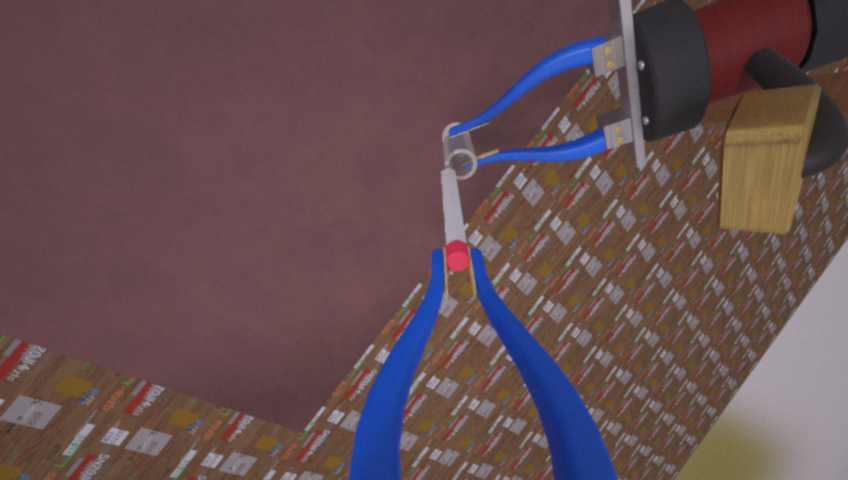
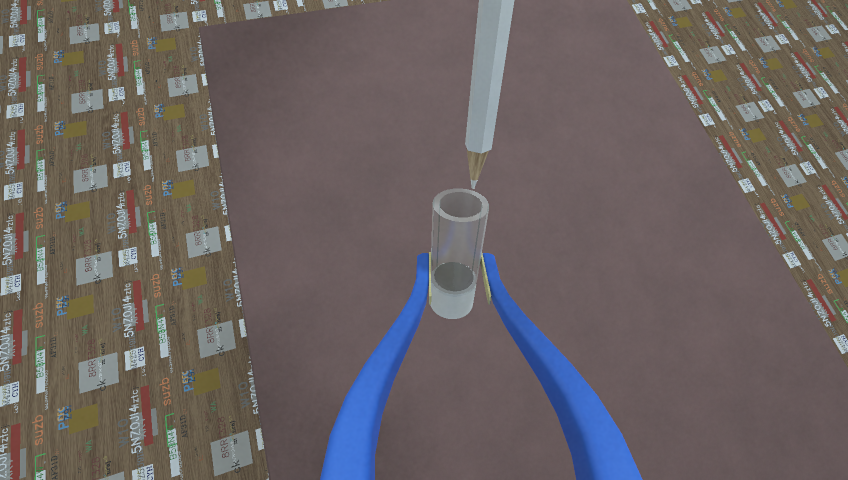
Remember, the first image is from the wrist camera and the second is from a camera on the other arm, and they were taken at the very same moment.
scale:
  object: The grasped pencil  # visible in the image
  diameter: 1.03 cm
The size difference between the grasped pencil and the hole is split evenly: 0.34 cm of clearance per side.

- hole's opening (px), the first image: (461, 164)
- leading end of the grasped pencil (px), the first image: (446, 164)
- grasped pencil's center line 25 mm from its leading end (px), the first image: (448, 179)
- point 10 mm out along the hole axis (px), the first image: (462, 170)
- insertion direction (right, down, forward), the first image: [0.00, -0.58, 0.82]
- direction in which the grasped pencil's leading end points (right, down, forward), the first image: [0.00, -0.58, 0.82]
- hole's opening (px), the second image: (460, 204)
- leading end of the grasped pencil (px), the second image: (473, 188)
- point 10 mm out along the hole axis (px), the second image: (462, 182)
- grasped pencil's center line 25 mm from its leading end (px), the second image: (480, 129)
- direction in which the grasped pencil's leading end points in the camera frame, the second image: [-0.02, 0.73, 0.68]
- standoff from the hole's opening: 0.21 cm
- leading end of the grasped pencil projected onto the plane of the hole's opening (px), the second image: (472, 192)
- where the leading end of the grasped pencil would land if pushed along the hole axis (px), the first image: (446, 162)
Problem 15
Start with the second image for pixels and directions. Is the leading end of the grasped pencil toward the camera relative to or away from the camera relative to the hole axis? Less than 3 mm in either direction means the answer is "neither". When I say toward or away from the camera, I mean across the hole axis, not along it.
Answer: away
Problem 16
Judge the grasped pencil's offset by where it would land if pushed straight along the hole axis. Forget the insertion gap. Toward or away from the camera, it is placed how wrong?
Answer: Too far away from the camera
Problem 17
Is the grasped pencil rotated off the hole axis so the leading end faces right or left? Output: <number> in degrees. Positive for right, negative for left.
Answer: 0
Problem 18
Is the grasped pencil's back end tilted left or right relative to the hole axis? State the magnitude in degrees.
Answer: 0 deg
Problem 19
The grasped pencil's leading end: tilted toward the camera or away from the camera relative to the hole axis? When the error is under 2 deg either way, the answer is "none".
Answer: none
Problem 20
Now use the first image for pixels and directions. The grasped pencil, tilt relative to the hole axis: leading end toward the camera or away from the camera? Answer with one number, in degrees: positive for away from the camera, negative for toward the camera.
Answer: 0
